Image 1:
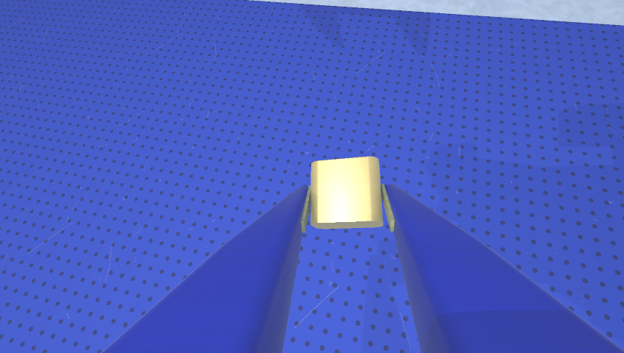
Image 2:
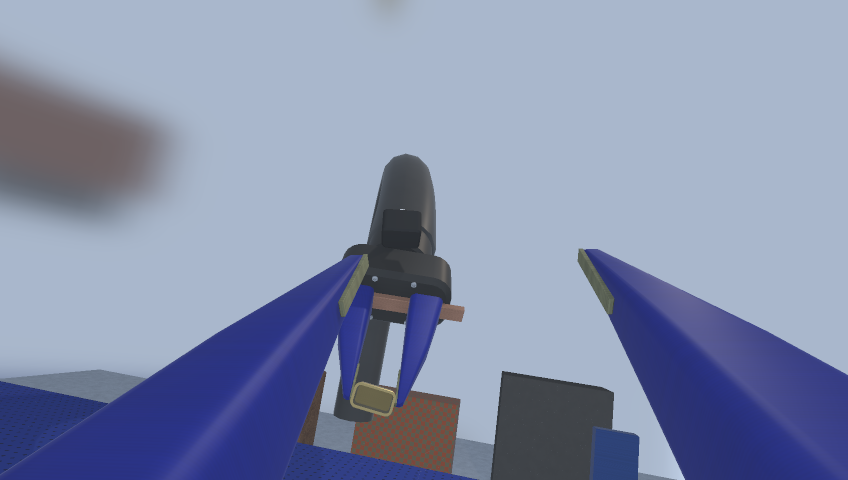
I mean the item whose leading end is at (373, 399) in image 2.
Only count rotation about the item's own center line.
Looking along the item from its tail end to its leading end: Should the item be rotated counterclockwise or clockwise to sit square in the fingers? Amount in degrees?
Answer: Clockwise, 8 degrees
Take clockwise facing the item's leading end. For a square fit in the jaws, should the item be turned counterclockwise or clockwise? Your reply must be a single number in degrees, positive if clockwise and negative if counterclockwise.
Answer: -8
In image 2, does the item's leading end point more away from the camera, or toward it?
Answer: Toward
